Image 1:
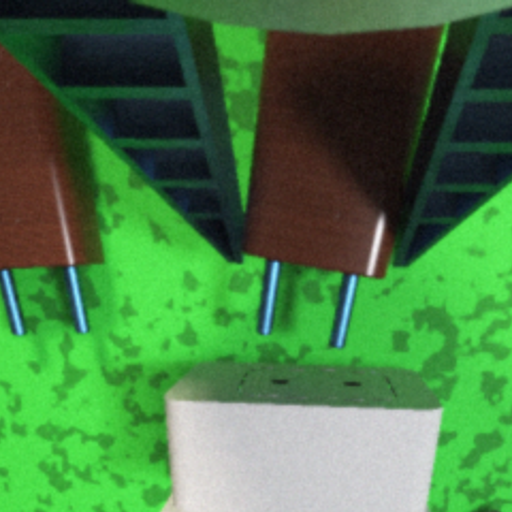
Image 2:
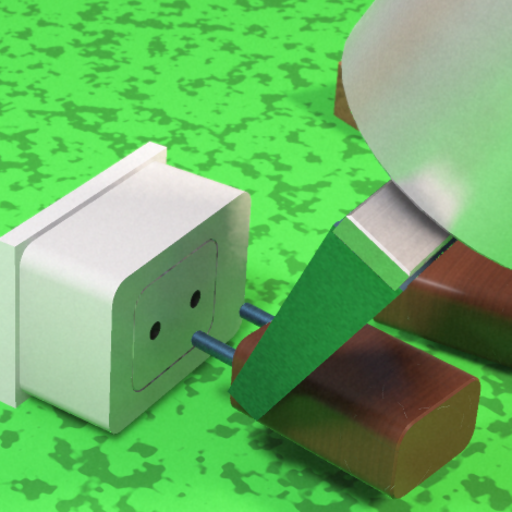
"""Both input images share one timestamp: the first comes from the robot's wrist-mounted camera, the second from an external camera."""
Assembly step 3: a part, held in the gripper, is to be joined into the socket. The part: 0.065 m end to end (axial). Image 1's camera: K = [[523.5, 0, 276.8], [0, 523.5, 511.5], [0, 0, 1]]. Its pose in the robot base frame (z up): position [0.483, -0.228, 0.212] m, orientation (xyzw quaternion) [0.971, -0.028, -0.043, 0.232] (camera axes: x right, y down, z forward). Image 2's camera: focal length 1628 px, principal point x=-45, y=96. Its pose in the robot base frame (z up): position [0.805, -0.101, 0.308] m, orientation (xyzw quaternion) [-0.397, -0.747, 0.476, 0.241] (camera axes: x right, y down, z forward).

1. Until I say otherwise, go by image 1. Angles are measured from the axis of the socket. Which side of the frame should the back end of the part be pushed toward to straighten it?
Left
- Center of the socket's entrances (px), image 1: x=316, y=382
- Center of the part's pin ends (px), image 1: x=299, y=340
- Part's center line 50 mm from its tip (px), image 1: x=342, y=100
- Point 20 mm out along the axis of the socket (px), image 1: x=320, y=301
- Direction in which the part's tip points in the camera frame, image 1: [-0.16, 0.88, 0.45]
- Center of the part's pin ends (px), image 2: x=219, y=323
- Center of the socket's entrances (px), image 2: x=175, y=314
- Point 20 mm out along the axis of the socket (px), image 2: x=242, y=341
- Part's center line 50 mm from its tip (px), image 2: x=382, y=409
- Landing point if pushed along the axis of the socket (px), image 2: x=185, y=309
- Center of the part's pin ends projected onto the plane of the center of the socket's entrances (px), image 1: x=298, y=381
